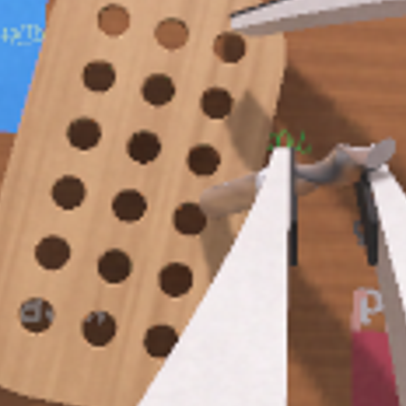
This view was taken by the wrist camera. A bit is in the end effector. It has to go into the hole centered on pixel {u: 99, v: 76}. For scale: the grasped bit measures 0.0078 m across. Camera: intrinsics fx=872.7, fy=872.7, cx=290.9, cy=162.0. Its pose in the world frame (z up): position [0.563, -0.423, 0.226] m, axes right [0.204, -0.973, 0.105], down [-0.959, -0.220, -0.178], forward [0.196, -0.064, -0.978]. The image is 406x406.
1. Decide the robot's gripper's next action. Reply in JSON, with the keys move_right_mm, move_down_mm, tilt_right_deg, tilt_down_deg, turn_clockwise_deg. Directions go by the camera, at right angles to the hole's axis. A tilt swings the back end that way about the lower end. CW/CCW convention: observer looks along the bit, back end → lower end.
{"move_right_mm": -29.1, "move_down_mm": -32.1, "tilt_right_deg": -22, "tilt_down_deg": 0, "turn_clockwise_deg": 0}
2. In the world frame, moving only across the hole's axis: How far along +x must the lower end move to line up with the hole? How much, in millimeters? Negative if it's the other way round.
25.5
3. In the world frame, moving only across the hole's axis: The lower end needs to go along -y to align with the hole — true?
No
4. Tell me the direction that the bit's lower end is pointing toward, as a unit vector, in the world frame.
[-0.07, 0.36, -0.93]
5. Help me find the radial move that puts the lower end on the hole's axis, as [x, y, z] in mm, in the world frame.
[25.5, 35.1, 0.0]
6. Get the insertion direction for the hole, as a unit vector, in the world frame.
[0.00, 0.00, -1.00]
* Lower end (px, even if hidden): [213, 203]
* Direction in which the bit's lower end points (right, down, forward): [-0.47, 0.16, 0.87]
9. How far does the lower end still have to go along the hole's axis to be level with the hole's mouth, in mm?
Can't tell exactly at this size: probably 0 to 23 mm. A closer look would help.
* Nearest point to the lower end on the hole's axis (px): [97, 73]
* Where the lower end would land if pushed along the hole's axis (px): [212, 204]
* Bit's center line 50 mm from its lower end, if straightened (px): [217, 168]
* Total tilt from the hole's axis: 21.9 degrees
